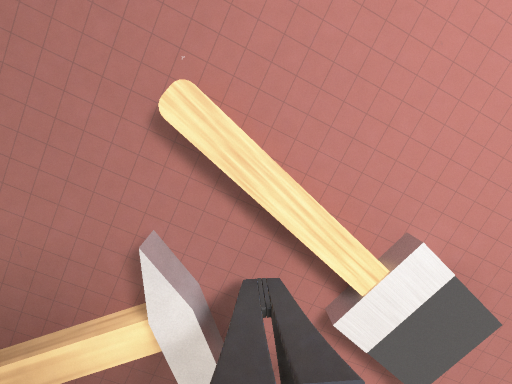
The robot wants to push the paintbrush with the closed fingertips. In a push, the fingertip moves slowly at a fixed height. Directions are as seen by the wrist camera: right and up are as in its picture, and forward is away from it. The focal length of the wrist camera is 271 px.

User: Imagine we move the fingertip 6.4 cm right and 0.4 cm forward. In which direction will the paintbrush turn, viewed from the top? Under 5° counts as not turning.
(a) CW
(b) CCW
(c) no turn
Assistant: c
